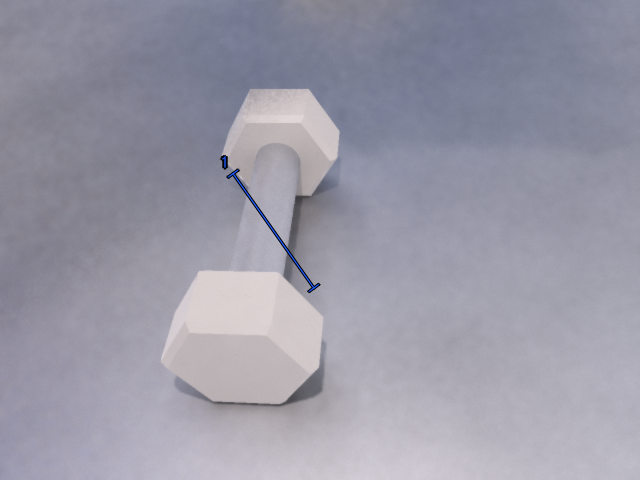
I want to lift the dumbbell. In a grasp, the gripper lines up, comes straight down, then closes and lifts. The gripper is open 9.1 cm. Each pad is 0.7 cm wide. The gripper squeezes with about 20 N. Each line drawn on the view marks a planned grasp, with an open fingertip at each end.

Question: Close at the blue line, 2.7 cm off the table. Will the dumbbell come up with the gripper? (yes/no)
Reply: no

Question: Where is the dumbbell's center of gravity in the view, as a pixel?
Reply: (265, 226)
